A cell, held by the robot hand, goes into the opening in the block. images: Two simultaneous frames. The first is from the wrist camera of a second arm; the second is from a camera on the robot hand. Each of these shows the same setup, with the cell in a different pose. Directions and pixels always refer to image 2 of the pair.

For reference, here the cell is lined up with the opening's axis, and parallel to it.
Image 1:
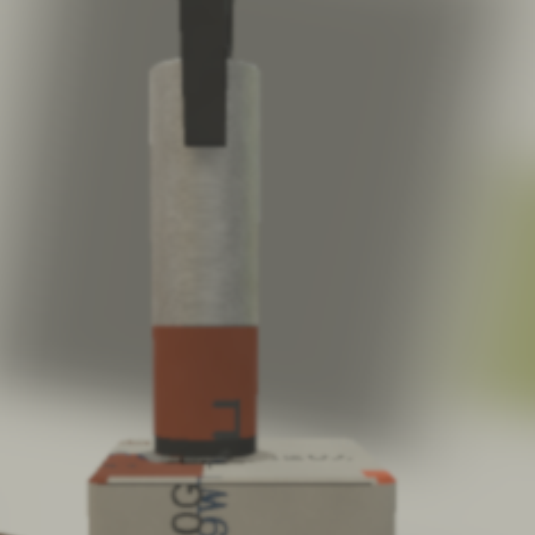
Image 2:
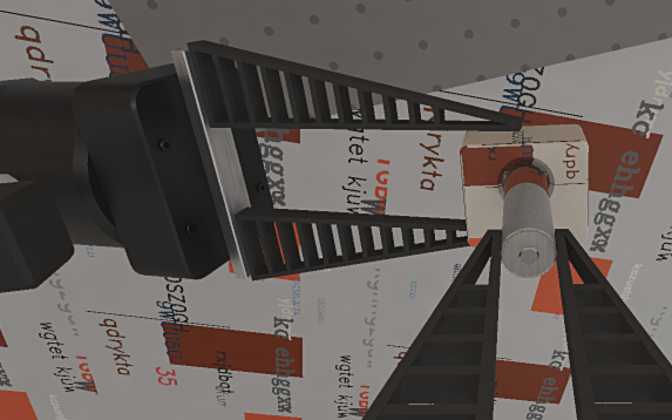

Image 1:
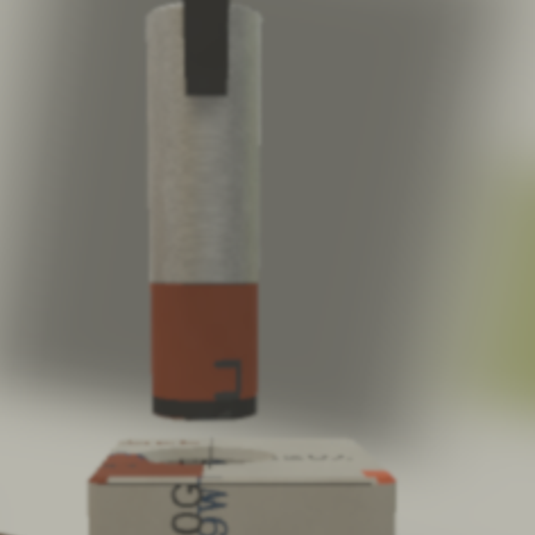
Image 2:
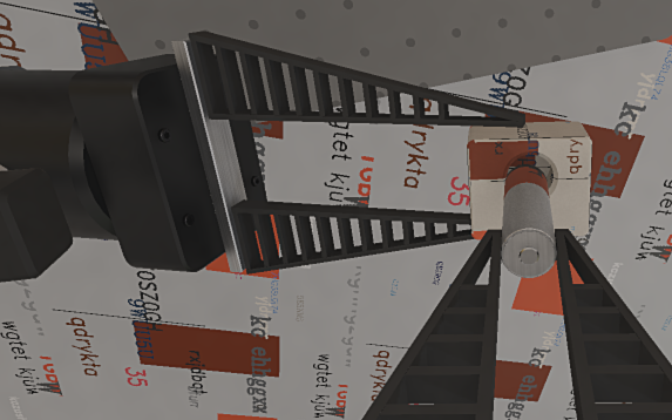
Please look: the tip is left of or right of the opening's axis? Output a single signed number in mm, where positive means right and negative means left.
-2
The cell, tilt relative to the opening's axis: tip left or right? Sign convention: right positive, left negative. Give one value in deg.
3
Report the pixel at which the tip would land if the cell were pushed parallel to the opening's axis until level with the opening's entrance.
[524, 178]

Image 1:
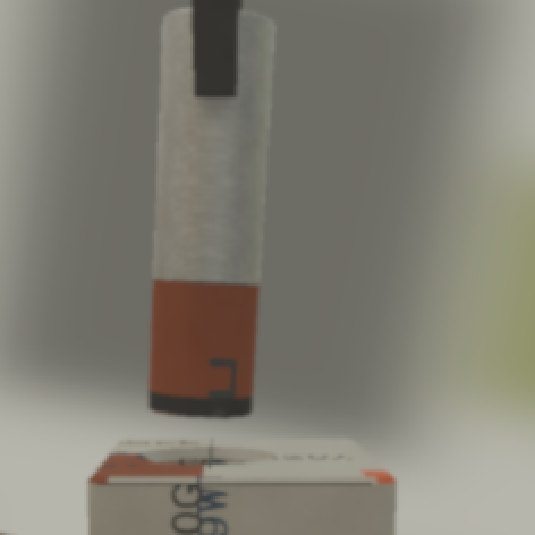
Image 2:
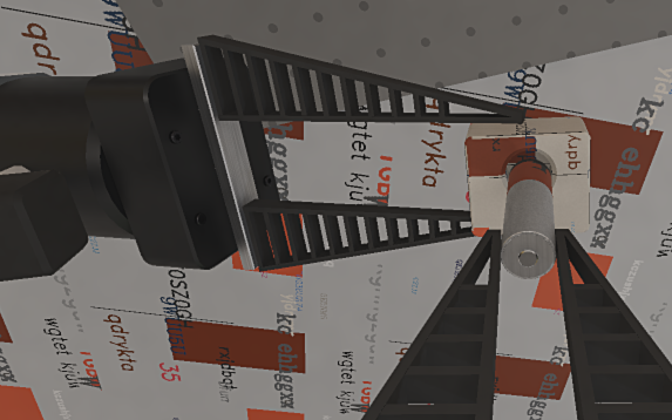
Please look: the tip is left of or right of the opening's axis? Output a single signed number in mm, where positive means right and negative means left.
0
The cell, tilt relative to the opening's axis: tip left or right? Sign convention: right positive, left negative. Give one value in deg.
2
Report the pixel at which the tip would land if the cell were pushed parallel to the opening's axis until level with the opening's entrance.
[529, 172]

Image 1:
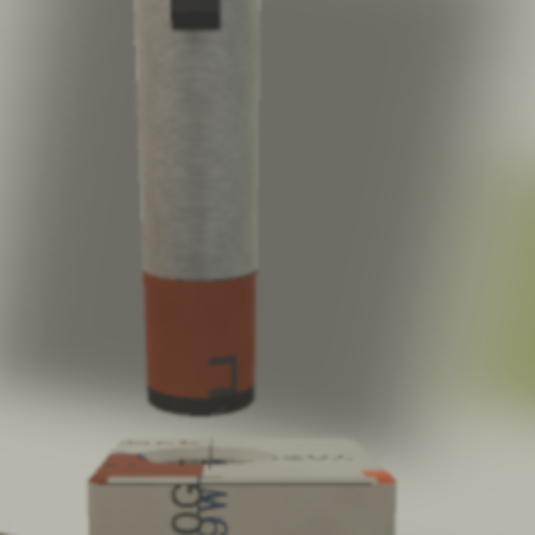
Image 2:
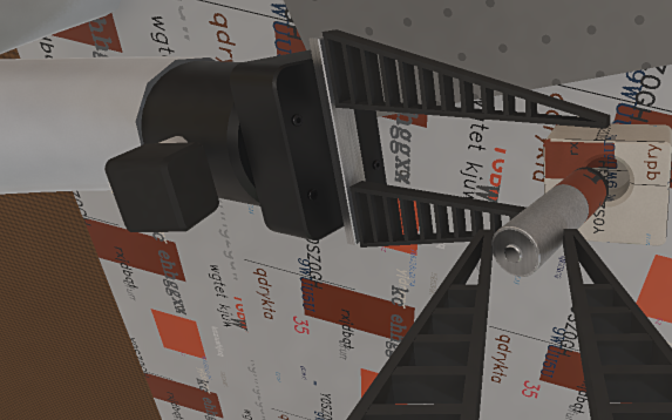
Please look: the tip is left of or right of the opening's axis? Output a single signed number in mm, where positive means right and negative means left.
-5
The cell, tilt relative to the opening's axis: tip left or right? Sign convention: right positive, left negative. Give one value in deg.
14
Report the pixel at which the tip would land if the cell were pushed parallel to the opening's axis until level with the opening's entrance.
[591, 179]

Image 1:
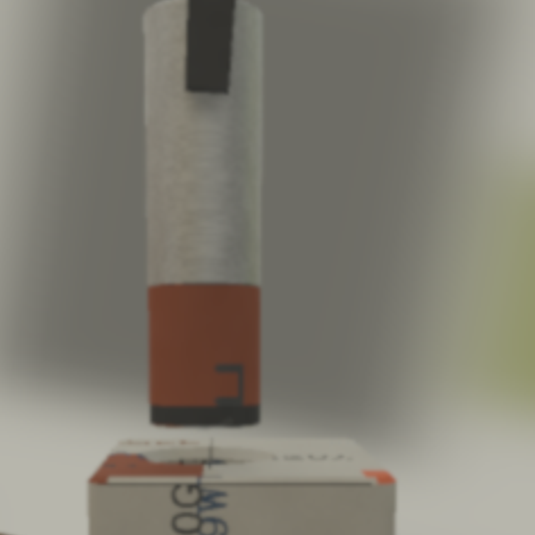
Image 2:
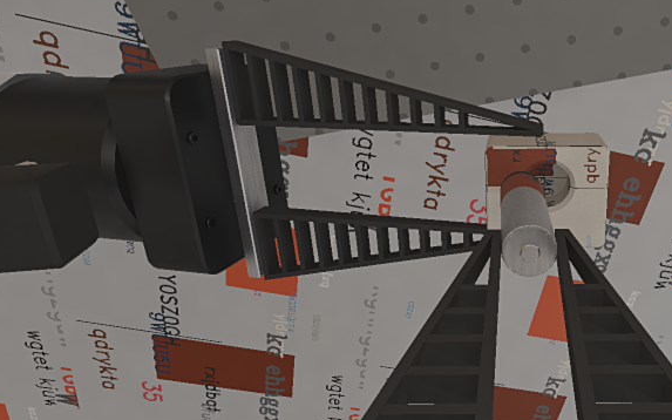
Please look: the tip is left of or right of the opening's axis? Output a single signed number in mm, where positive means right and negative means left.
-9
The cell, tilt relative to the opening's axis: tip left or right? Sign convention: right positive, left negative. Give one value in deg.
-2
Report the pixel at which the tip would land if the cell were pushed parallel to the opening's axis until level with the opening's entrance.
[521, 186]
